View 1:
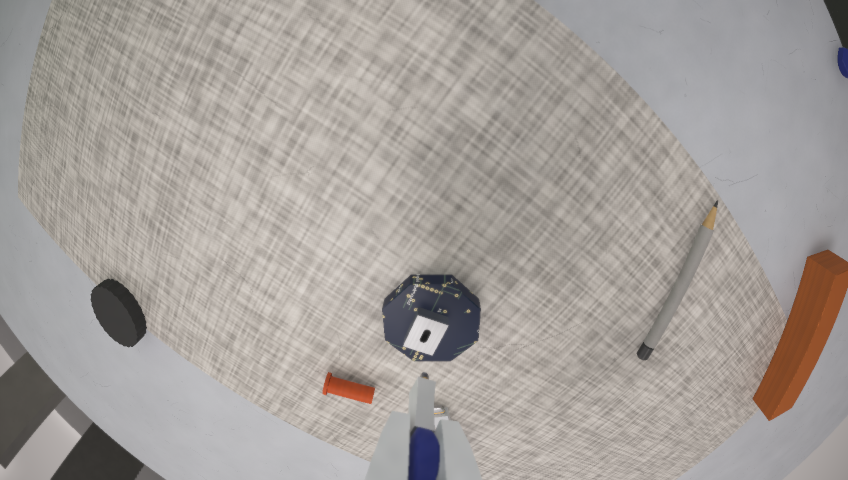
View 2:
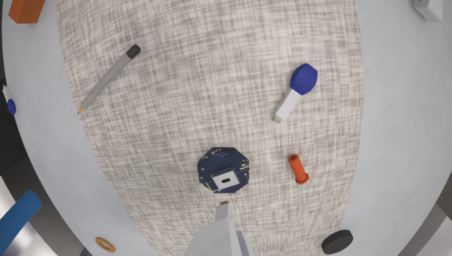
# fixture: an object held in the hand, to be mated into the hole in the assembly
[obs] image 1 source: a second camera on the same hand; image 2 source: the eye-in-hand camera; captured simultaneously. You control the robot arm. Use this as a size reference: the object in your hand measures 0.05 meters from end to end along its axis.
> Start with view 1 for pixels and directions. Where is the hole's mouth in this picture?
[425, 336]

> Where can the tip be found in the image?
[422, 377]

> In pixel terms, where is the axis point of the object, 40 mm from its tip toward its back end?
[417, 467]

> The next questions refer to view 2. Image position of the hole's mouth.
[225, 180]

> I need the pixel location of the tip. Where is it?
[224, 202]

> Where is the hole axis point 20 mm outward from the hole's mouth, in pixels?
[224, 197]

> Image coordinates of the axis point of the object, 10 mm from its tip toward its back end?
[223, 212]

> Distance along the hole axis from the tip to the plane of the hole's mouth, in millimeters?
26 mm

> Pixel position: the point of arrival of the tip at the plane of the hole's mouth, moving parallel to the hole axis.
[225, 180]

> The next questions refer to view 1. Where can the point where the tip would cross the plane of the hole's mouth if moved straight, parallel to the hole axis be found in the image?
[425, 336]

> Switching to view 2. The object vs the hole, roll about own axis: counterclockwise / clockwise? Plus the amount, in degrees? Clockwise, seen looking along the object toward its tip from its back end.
0°

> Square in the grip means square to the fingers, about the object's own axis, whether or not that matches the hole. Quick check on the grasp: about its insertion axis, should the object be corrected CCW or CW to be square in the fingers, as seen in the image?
CCW

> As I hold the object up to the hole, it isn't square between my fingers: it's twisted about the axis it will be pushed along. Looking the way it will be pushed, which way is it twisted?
Clockwise

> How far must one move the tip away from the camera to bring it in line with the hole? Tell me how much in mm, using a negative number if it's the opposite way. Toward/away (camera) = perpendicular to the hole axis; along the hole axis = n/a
0

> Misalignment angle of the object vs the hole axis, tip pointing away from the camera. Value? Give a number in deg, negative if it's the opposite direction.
0

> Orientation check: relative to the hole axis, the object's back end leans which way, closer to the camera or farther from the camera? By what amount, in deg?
0°
